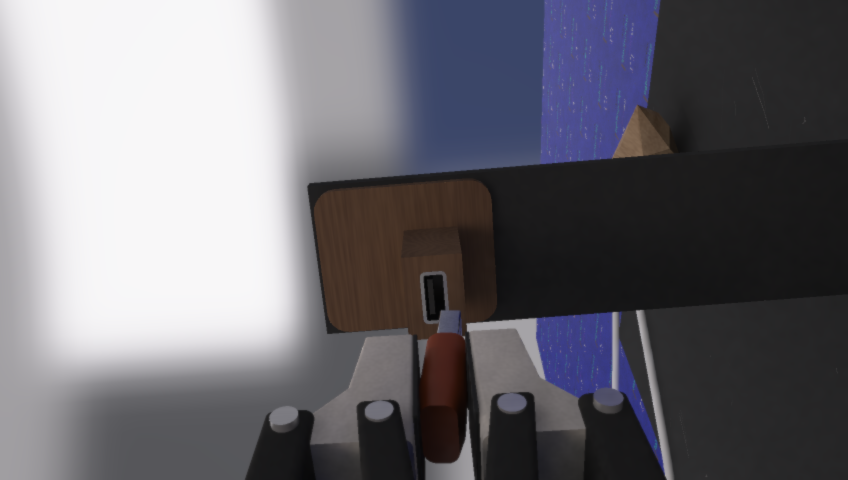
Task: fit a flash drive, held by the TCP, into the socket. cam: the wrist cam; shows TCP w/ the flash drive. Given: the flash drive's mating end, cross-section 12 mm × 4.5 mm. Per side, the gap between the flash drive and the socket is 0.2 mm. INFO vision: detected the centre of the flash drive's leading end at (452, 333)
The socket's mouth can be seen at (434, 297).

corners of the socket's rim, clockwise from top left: (423, 275), (442, 274), (446, 319), (427, 320)
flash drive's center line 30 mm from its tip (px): (441, 421)
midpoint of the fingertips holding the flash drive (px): (443, 382)
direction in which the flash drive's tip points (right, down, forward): [0.10, -0.41, 0.91]
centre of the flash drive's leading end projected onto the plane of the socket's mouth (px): (448, 294)
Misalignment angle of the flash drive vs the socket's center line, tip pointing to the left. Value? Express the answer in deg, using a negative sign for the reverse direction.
-6
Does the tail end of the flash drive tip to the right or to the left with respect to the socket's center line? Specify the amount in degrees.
left, 6°
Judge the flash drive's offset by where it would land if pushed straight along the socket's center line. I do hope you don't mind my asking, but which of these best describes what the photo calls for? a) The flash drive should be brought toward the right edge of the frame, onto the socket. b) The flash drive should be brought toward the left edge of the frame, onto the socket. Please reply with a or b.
b
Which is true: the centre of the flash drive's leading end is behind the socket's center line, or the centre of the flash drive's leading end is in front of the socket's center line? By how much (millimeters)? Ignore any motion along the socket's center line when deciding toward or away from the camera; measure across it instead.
in front, 1 mm
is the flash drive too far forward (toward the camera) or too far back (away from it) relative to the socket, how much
too far forward, 1 mm
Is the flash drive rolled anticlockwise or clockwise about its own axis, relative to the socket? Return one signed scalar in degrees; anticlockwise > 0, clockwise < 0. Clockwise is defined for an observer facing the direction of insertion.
-1
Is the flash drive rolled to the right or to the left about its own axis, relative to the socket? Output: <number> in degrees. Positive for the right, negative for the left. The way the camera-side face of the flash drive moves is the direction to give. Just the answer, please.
1
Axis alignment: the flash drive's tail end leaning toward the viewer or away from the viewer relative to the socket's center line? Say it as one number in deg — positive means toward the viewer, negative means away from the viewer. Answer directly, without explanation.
-7
